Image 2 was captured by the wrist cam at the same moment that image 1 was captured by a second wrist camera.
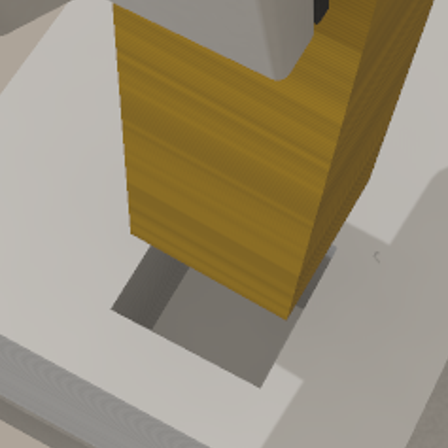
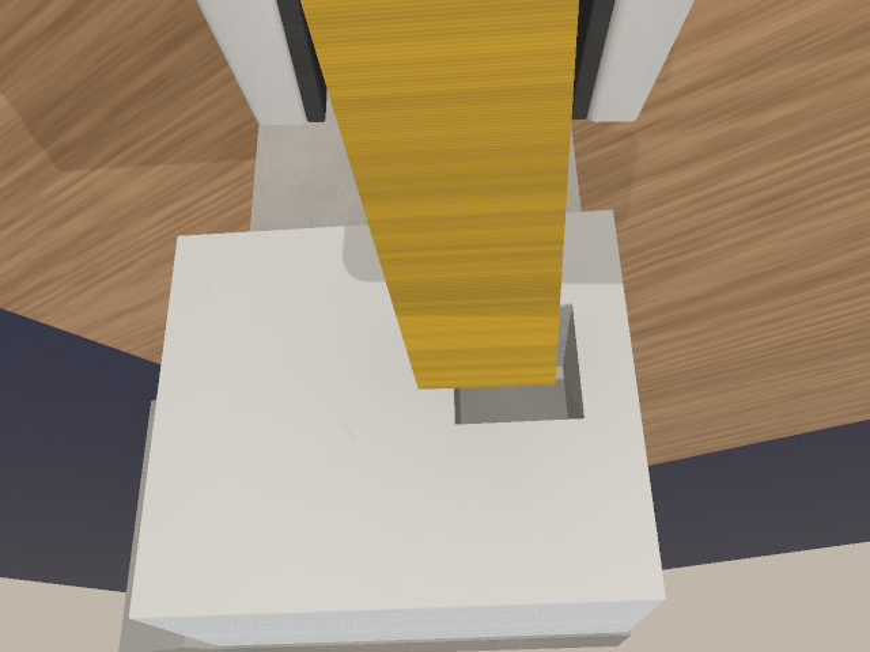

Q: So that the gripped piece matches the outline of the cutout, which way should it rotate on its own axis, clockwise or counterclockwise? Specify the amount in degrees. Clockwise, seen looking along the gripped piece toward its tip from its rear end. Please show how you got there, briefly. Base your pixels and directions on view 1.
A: Across its tip, its midline runs from (185, 174) to (318, 247)
Matched to the cutout, that would run from (184, 176) to (319, 246)
So it's rolled about 1° clockwise
Answer: counterclockwise, 1°
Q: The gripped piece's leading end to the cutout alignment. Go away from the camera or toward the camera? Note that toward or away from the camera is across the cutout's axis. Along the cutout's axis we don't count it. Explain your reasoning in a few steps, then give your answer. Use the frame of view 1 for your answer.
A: View 1: tip at (251, 211), cutout at (226, 277)
View 2: tip at (485, 329), cutout at (515, 362)
Let g be the gap along the axis, d the offset away from view 1's camera, and s the offset to the right in view 1
s ≈ 2.7 mm
In view 1 it looks 7.9 mm out along the axis: 0.35 g + 0.94 d - 0.02 s = 7.9
In view 2 it looks 5.0 mm out along the axis: 0.39 g - 0.47 d + 0.79 s = 5.0
Solving: g = 12.1 mm, d = 4.0 mm
Answer: toward
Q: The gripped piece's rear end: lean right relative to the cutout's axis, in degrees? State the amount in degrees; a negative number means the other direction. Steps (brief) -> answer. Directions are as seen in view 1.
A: Tip at (251, 211)
20 mm back along its center line: (264, 129)
If it were straight, that would be at (257, 131)
The difference has a component of 6.6 px right
At about 9.84 px/mm, that's 6.6 / 9.84 = 0.7 mm
Its rear end leans asin(0.7 / 20) = 2° that way, so its tip points left
Answer: 2
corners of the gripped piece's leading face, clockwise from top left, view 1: (224, 118), (354, 188), (281, 310), (145, 234)
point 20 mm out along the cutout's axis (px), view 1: (228, 213)
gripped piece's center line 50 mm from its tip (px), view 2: (462, 114)
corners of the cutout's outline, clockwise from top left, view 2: (451, 309), (572, 303), (584, 418), (455, 424)
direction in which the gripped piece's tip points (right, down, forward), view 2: [0.10, 0.46, 0.88]
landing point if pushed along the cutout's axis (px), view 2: (486, 360)
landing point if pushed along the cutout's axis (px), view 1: (248, 249)
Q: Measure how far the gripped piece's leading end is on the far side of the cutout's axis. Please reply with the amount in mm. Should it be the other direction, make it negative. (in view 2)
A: 0.5
